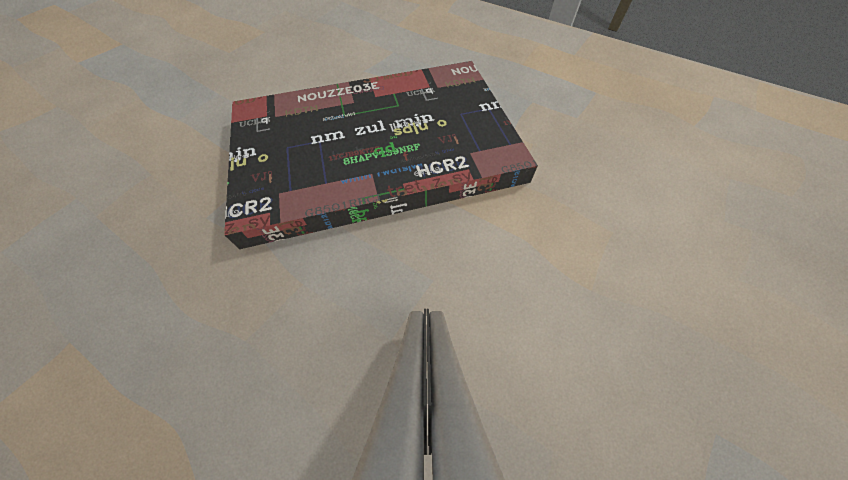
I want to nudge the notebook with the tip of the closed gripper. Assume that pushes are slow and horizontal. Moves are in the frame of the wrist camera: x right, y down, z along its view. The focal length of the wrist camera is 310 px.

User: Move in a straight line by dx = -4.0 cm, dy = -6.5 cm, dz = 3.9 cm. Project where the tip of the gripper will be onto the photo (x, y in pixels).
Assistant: [339, 162]

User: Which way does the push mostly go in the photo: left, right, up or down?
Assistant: up

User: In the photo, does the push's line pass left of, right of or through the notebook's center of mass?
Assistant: Left of it

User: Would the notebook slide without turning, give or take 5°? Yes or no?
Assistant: No

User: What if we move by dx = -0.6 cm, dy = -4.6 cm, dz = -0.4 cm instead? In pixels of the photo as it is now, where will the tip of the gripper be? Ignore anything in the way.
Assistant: [407, 189]

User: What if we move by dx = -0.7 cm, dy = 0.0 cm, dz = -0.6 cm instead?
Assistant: [406, 330]
